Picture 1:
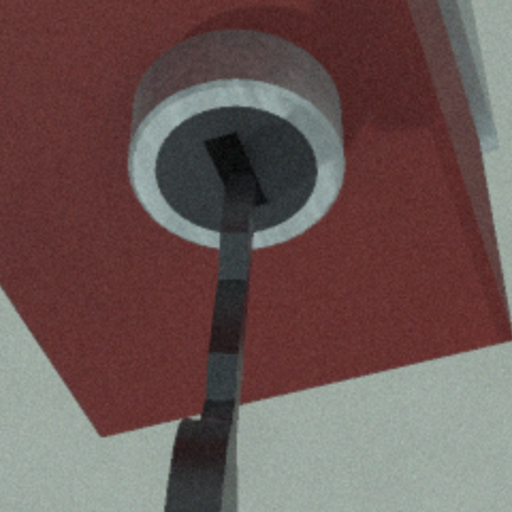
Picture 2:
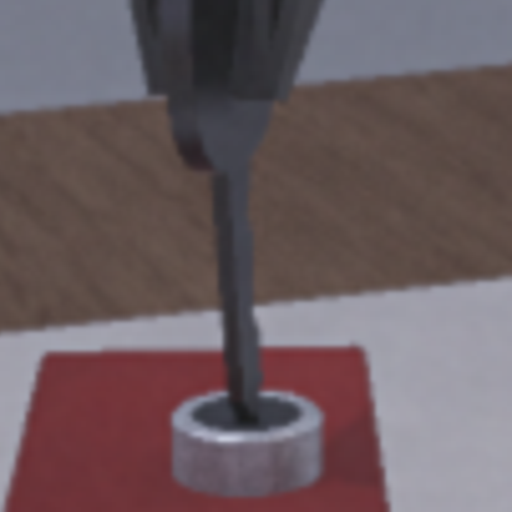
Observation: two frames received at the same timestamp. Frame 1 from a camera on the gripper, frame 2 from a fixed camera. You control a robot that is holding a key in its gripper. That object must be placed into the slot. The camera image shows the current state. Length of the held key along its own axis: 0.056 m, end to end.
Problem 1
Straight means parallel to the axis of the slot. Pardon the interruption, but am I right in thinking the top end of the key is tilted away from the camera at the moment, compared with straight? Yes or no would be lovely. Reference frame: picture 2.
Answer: No
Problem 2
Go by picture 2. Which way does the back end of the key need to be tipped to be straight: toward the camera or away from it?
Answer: The back end needs to be tipped away from the camera.
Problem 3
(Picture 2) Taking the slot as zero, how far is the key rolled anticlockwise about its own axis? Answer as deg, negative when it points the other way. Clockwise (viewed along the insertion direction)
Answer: -19
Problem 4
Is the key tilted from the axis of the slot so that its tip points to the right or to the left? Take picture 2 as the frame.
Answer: right
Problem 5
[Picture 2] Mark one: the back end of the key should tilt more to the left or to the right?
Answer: right
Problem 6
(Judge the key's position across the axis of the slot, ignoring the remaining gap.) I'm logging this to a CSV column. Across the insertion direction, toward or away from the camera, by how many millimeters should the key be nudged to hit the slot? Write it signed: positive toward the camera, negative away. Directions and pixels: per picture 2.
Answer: -1
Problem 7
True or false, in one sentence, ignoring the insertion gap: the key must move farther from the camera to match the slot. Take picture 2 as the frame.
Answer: True, it must move farther from the camera.
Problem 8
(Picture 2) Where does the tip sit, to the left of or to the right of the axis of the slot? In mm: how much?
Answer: 0 mm
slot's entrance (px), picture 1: (236, 172)
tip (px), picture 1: (242, 184)
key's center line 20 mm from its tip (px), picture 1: (224, 374)
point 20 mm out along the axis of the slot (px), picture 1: (233, 352)
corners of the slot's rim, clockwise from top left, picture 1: (202, 140), (236, 131), (268, 202), (236, 211)
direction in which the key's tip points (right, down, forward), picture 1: [0.06, -0.76, 0.65]
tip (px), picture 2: (247, 414)
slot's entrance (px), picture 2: (246, 413)
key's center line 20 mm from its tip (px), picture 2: (236, 245)
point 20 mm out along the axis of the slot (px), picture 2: (247, 243)
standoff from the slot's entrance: 0 mm
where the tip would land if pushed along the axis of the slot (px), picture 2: (247, 416)
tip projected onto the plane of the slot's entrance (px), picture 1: (242, 182)
